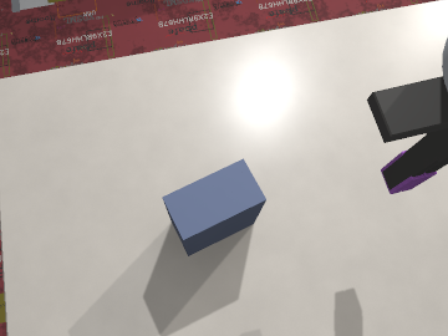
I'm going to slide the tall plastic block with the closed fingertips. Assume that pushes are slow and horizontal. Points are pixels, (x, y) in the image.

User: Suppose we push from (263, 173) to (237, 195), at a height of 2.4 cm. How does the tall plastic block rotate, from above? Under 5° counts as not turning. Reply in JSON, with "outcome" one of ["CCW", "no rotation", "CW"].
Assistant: {"outcome": "no rotation"}
